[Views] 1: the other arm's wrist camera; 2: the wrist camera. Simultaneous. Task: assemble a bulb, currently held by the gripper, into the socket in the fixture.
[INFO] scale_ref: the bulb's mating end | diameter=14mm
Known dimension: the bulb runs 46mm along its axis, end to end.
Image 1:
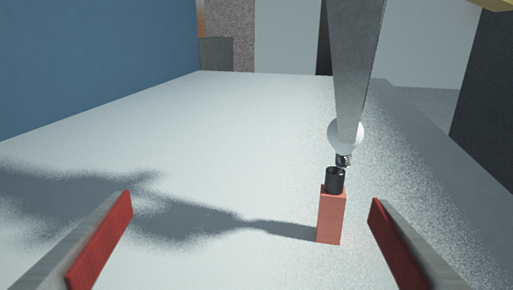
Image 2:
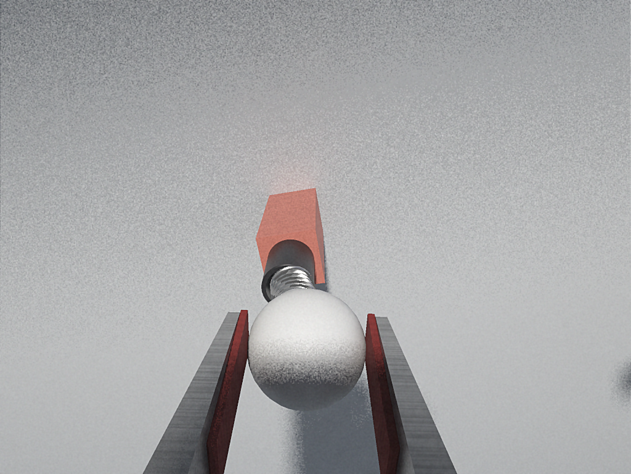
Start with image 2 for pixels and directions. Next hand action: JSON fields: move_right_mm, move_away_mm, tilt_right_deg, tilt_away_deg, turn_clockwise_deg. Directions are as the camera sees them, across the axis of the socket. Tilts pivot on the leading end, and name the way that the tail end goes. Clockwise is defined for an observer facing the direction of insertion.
{"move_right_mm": -1.1, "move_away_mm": 5.9, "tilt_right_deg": -10, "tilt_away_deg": -2, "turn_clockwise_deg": 0}
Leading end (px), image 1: (342, 164)
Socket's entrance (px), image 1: (335, 170)
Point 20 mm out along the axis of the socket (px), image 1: (338, 149)
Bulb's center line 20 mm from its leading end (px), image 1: (344, 145)
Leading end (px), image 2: (291, 284)
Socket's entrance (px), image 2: (287, 288)
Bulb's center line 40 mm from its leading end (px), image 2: (312, 370)
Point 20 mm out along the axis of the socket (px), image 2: (283, 321)
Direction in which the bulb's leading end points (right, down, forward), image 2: [-0.17, -0.42, 0.89]
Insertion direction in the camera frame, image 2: [0.00, -0.38, 0.92]
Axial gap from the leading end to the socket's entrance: 7.5 mm
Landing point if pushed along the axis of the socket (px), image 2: (292, 273)
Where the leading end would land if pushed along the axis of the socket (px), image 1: (341, 171)
